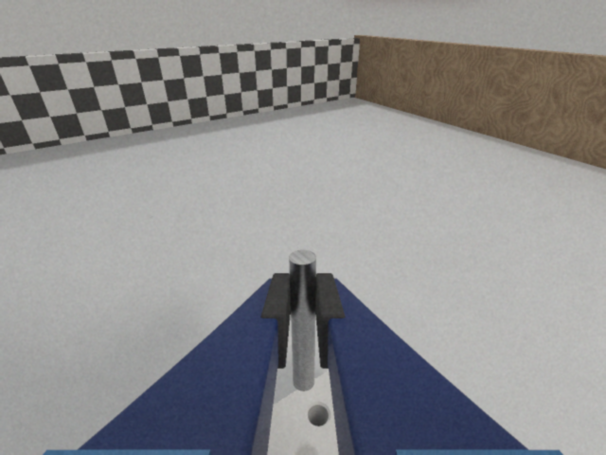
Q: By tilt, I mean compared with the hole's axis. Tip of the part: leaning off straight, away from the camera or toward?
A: Toward
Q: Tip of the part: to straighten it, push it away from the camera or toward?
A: Away
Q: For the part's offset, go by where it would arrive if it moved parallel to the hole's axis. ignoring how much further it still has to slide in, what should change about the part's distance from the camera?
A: make it closer
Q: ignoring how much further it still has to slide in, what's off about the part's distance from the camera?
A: it's too far
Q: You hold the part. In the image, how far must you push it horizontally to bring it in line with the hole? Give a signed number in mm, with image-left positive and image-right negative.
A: -5.9 mm
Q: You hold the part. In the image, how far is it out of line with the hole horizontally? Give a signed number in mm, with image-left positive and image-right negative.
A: +5.9 mm
